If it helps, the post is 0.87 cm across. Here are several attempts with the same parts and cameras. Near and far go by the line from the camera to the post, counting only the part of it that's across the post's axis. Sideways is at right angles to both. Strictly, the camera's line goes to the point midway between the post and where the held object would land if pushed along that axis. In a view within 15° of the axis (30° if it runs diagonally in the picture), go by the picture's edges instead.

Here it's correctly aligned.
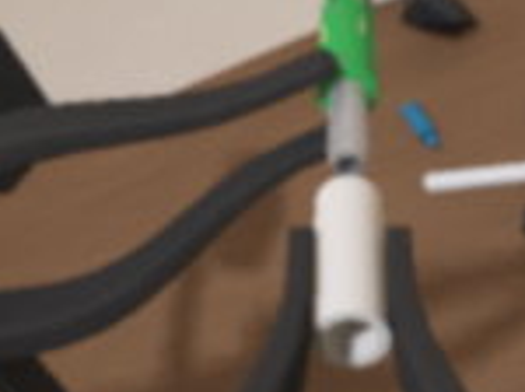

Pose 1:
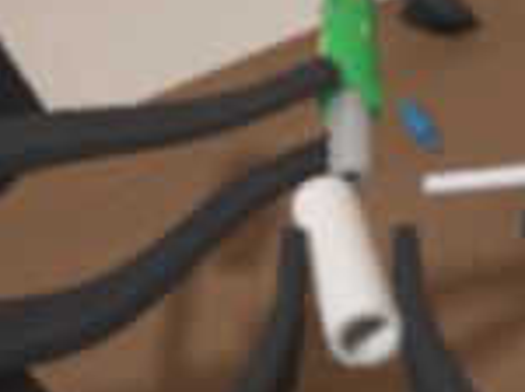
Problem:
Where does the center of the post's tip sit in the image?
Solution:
(351, 182)
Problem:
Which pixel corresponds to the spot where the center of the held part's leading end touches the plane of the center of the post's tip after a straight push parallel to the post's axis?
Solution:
(325, 191)

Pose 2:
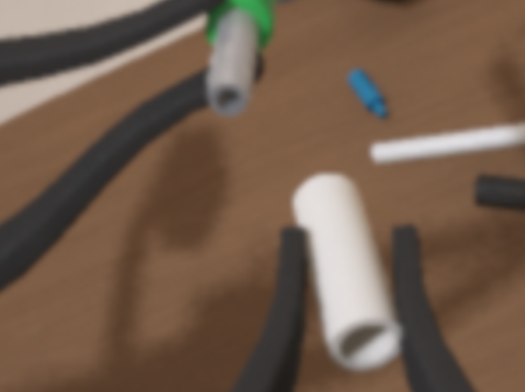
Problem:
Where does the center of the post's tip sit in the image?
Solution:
(228, 100)
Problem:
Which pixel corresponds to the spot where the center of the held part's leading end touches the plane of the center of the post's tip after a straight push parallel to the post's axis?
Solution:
(326, 196)

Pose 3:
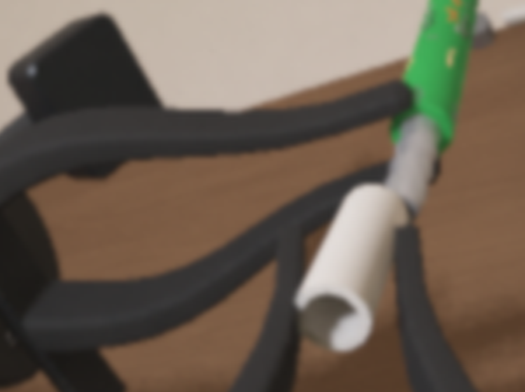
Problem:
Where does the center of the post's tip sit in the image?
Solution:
(401, 210)
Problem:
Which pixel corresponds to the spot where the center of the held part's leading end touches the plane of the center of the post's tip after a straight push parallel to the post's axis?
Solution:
(376, 210)

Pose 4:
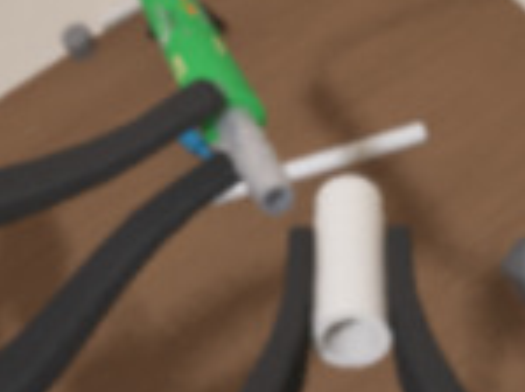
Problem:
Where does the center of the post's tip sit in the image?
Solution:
(277, 199)
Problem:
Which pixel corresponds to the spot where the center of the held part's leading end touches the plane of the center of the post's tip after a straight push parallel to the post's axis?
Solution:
(342, 192)

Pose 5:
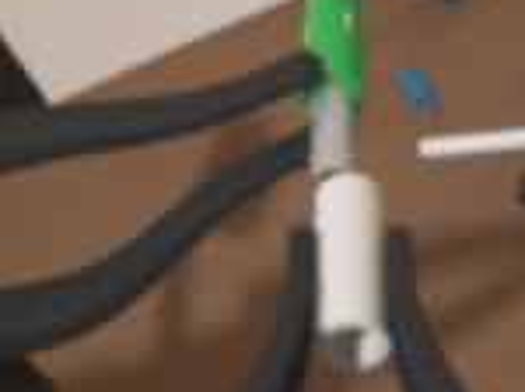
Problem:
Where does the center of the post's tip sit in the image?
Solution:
(332, 182)
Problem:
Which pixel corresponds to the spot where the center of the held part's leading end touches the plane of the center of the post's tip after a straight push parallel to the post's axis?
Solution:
(349, 183)

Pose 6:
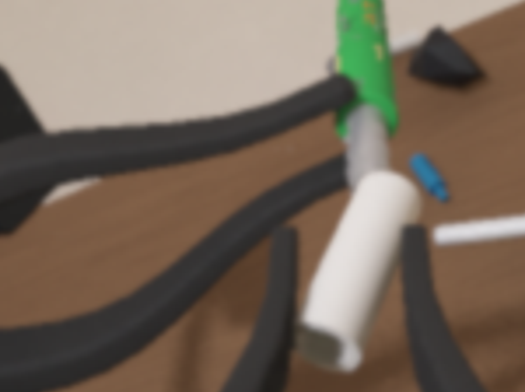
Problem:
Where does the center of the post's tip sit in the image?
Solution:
(370, 190)
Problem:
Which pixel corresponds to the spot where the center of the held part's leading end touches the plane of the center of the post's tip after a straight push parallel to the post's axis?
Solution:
(389, 185)

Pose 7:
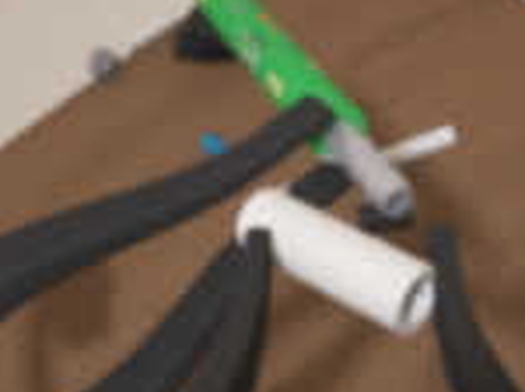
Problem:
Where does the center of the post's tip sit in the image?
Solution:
(398, 202)
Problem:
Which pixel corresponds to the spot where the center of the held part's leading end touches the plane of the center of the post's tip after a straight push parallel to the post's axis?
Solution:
(255, 211)
